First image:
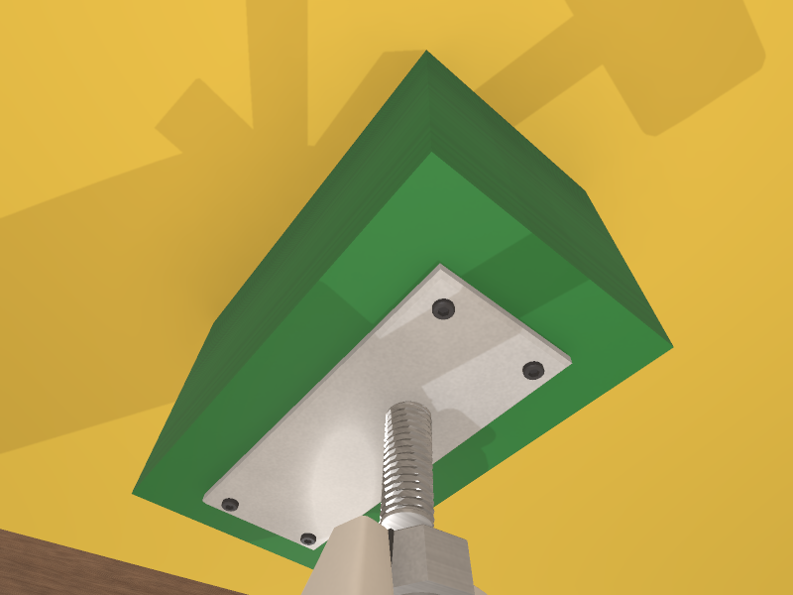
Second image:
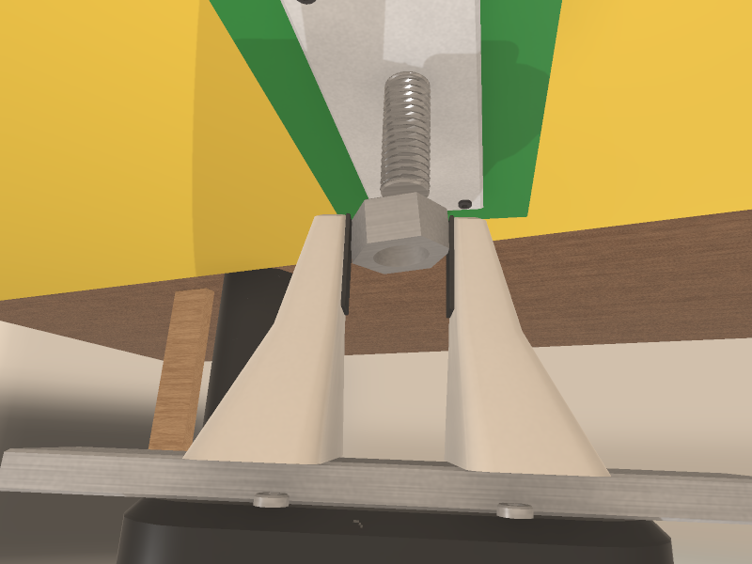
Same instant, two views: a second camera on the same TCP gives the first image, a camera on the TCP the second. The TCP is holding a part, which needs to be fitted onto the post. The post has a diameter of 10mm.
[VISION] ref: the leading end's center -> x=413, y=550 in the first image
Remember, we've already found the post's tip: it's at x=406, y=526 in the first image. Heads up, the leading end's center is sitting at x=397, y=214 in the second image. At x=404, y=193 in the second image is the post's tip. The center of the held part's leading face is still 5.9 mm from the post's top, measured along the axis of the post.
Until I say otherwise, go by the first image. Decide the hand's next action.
Tilt the part's tail end 4° left and 4° toward the camera, pivoting on its leading end. Shift the part 1 mm left and 3 mm away from the camera. Then push it straight on.
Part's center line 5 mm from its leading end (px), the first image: x=415, y=582
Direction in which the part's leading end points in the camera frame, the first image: [-0.04, -0.65, 0.76]
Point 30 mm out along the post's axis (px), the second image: x=401, y=344
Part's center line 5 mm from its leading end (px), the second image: x=399, y=239
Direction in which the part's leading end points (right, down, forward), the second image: [-0.07, -0.94, 0.33]
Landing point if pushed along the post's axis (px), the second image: x=398, y=186
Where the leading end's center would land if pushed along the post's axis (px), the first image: x=413, y=518
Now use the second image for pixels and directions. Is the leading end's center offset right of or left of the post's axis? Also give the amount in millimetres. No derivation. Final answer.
Left, 1 mm
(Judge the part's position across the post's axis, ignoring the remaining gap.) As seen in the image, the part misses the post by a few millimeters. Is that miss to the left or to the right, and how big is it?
To the left, 1 mm
